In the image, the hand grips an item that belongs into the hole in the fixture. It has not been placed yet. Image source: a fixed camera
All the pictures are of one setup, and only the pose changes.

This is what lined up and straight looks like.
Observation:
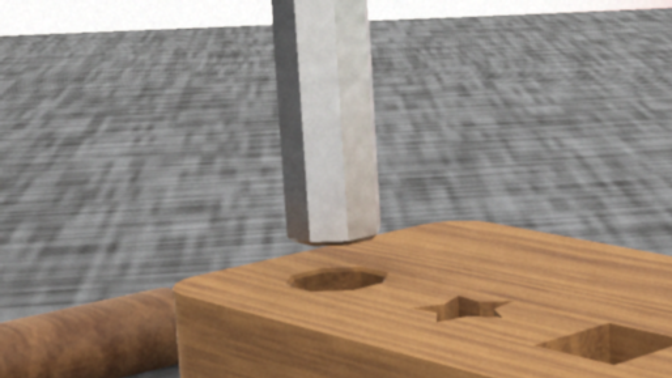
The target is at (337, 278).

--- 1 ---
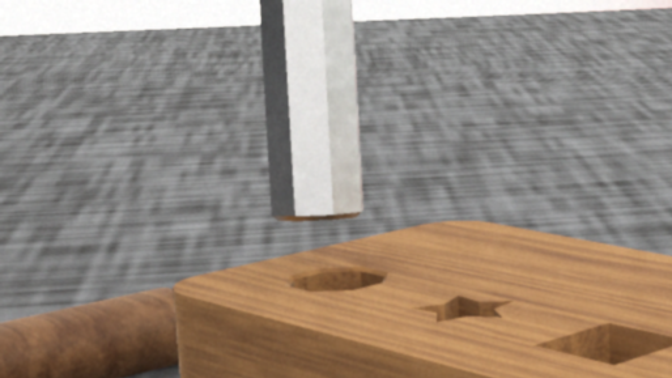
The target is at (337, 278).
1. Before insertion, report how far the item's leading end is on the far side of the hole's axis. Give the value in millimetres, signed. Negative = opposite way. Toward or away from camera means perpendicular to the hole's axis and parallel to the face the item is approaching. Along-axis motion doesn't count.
3
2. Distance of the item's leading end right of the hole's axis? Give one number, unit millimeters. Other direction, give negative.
-2

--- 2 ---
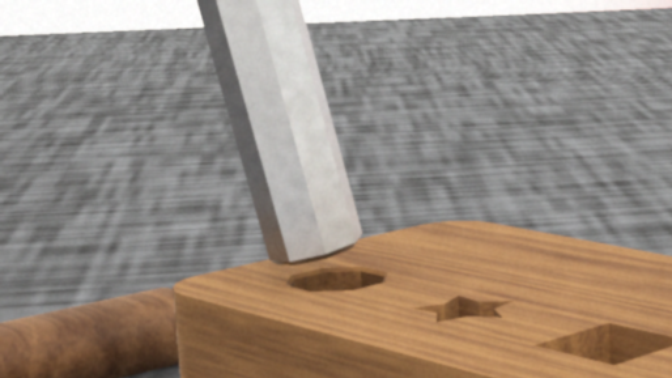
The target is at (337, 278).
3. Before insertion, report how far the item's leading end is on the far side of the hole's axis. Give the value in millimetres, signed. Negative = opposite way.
0
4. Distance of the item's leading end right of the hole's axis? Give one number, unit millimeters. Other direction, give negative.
-2

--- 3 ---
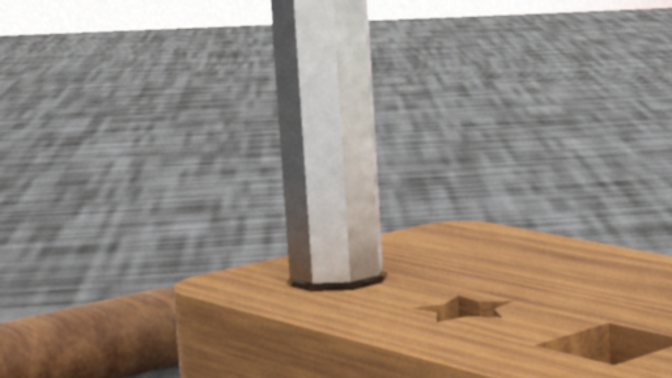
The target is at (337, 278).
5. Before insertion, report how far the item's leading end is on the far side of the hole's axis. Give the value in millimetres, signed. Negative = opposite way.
0
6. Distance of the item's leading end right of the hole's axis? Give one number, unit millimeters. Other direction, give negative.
0

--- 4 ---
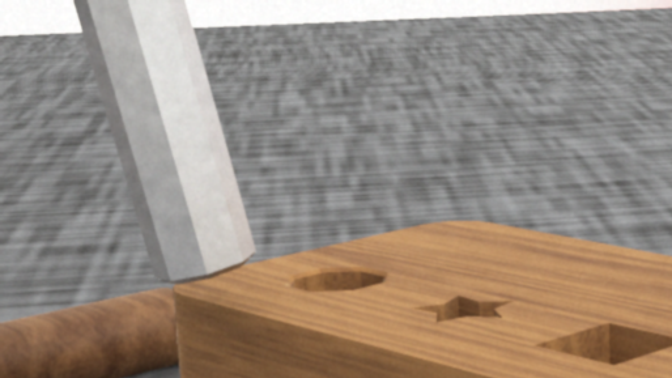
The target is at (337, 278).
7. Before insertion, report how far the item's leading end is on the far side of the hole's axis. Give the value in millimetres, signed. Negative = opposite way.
-10
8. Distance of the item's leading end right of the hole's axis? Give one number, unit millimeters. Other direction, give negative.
-14

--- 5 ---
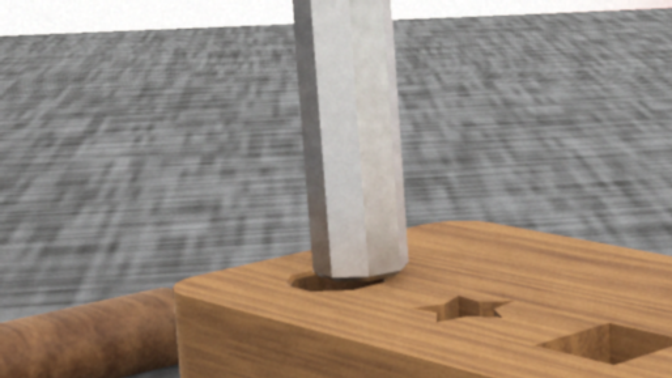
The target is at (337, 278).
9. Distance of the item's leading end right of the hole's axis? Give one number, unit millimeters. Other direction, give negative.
3

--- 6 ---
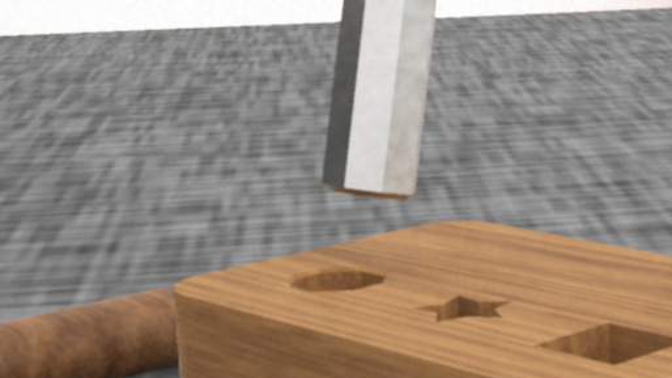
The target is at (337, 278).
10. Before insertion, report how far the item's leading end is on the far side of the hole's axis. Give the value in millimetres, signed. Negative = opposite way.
1
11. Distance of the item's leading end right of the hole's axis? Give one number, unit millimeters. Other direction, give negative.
4

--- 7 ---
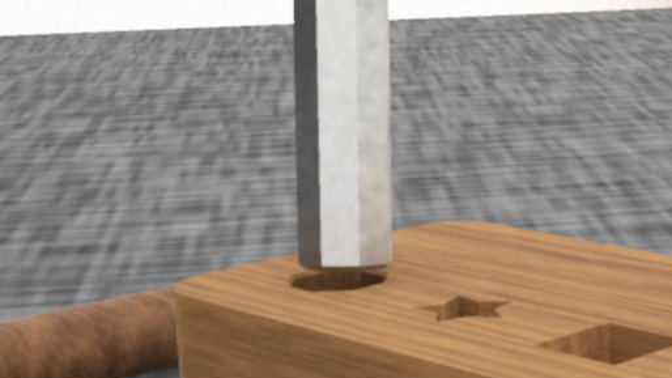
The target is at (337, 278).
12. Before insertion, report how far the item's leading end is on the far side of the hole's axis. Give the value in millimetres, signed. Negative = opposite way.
-2
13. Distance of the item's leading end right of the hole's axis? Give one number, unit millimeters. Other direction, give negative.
1
